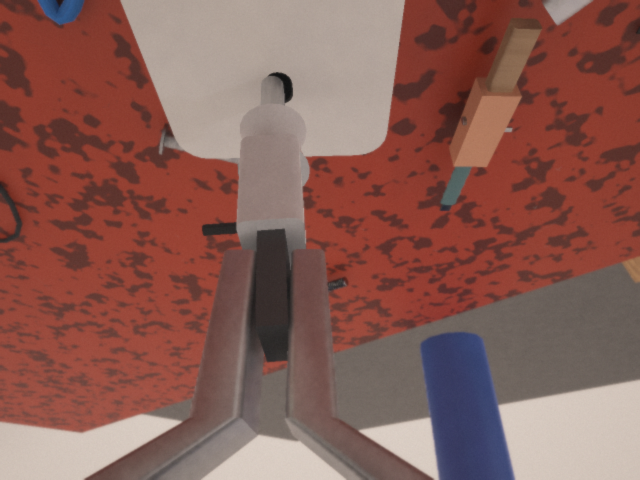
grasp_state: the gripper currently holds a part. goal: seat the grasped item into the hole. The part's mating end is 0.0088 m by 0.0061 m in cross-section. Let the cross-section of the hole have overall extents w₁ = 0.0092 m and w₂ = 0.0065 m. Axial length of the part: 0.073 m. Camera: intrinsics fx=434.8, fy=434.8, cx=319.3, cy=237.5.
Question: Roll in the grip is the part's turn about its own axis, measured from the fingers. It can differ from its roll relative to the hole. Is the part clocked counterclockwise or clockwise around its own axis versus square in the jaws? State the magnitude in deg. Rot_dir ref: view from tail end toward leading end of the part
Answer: 0 deg

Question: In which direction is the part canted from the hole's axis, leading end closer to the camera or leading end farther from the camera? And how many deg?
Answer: Farther, 2 deg

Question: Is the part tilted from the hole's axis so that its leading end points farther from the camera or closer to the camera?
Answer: Farther

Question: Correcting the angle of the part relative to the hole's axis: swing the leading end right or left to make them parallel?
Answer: Right

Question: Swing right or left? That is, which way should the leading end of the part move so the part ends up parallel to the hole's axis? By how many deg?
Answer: Right, 3 deg

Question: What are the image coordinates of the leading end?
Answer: (272, 89)

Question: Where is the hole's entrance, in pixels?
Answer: (279, 88)

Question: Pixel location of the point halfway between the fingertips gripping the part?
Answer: (279, 274)

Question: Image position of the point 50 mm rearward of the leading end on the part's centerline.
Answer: (275, 236)

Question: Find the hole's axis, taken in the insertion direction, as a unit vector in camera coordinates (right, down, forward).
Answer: [-0.01, -0.83, 0.56]

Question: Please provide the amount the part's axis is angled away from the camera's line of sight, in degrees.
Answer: 35 deg

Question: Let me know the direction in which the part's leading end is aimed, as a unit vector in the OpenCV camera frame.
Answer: [-0.07, -0.80, 0.59]

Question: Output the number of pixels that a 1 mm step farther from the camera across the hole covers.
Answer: 3.1

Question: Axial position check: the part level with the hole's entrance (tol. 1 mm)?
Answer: Yes

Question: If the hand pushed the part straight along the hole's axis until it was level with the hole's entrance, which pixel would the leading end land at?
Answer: (272, 88)

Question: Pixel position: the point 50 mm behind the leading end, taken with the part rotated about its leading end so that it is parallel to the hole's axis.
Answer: (260, 241)
